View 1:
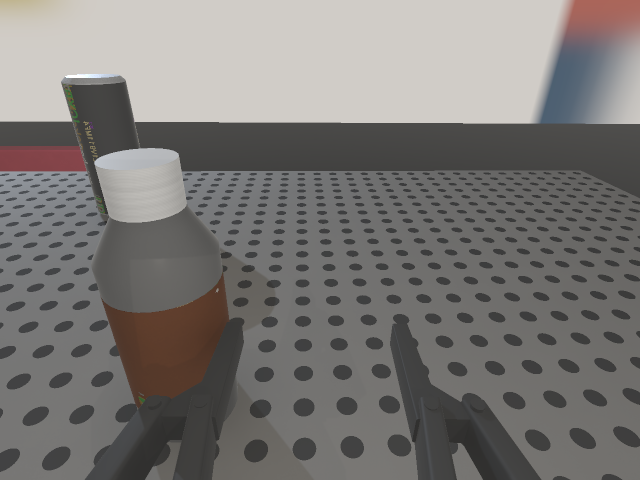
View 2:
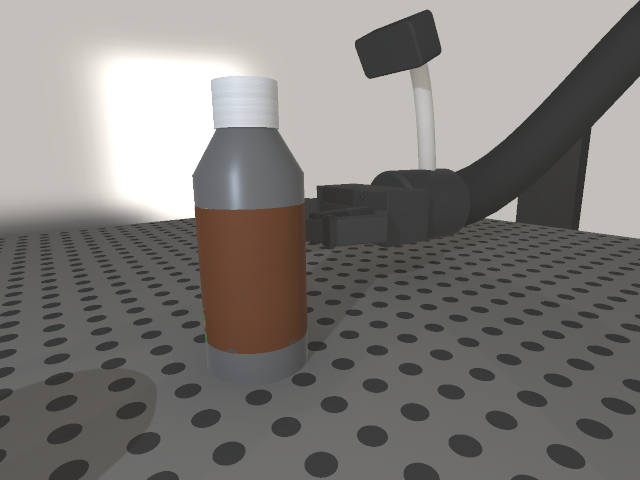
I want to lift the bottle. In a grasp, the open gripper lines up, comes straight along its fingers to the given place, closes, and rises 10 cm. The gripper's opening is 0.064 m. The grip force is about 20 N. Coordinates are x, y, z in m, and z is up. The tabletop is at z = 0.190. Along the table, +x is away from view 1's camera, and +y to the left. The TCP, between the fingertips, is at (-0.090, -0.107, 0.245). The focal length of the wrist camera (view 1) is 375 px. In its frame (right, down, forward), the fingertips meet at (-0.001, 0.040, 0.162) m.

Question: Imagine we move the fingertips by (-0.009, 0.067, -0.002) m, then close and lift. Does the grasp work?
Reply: No.

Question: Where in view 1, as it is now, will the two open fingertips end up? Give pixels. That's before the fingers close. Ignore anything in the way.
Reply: (76, 349) and (231, 350)

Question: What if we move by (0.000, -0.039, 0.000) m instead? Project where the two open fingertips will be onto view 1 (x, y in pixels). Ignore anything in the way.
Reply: (332, 333) and (480, 335)

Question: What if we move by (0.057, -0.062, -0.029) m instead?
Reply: (367, 304) and (473, 305)

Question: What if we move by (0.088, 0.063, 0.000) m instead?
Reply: (169, 236) and (269, 237)

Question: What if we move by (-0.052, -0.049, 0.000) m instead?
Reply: (370, 451) and (577, 453)

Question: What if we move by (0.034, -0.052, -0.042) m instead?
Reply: (351, 349) and (464, 350)

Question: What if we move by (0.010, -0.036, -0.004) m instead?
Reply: (326, 324) and (464, 326)
